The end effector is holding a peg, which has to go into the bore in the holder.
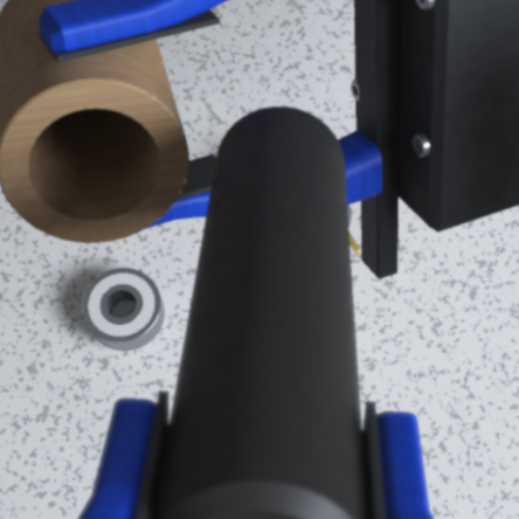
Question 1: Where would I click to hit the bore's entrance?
(95, 166)
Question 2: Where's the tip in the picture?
(280, 162)
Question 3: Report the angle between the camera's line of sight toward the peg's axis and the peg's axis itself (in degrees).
24°
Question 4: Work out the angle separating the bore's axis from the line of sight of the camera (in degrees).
31°
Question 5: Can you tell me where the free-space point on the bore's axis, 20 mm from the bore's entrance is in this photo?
(105, 225)
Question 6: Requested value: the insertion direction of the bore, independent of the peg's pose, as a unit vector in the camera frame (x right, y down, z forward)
[-0.24, -0.59, 0.77]
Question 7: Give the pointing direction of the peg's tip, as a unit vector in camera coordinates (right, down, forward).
[-0.01, -0.51, 0.86]
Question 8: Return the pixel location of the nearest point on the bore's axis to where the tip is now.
(100, 194)
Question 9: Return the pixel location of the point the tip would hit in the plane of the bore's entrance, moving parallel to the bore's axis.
(269, 135)
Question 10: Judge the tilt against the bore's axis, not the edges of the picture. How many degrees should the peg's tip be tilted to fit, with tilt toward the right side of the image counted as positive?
-12°
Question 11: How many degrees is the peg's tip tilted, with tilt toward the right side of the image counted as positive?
12°
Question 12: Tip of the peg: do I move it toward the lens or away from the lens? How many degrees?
Toward the lens, 10°
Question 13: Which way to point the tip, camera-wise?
Toward the camera.
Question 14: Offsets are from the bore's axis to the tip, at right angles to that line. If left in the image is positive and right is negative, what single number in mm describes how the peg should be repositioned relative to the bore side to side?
+33 mm
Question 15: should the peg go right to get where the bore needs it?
no
